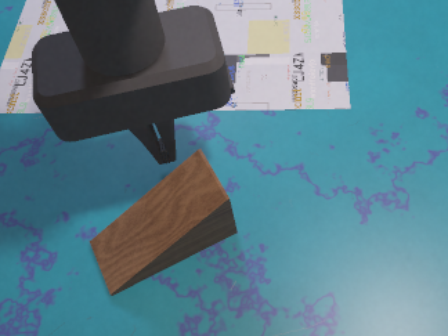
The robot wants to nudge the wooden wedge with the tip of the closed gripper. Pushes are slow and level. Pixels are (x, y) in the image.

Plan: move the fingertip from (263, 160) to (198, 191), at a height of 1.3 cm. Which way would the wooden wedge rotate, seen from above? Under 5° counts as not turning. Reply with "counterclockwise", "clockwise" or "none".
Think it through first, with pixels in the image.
In the image, it goes mostly left.
The center of mass is at (177, 218).
The push's line passes above the center of mass.
Pushing left, above the center of mass, turns it counterclockwise.
Answer: counterclockwise
